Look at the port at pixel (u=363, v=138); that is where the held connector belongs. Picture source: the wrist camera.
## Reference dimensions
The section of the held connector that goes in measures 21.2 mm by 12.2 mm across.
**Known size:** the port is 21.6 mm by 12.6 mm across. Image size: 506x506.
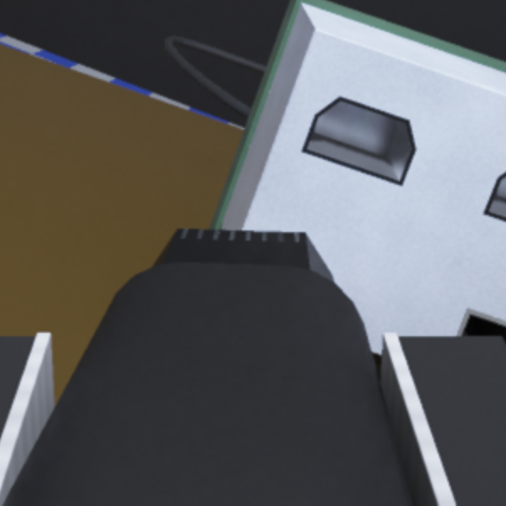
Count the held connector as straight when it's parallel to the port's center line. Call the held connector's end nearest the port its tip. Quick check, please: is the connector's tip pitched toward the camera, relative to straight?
No

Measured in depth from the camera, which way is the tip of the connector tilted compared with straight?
Away from the camera

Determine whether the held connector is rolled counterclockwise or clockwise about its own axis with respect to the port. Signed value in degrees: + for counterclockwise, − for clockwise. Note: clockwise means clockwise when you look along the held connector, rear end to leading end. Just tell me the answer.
+19

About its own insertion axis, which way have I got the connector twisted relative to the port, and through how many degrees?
Counterclockwise, through 19 degrees.

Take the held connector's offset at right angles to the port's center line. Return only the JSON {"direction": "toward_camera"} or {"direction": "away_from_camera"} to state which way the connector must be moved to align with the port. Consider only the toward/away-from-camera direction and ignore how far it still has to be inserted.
{"direction": "away_from_camera"}

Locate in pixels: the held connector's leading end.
(240,282)

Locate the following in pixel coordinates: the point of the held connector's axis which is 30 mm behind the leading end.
(223,420)

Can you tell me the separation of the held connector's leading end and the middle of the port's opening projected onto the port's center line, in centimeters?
8.25 cm

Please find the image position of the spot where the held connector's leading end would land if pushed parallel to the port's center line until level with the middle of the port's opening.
(243,104)

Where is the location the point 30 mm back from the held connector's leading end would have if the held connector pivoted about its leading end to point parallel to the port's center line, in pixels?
(238,463)

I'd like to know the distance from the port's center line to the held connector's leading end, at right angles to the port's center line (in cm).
2.73 cm
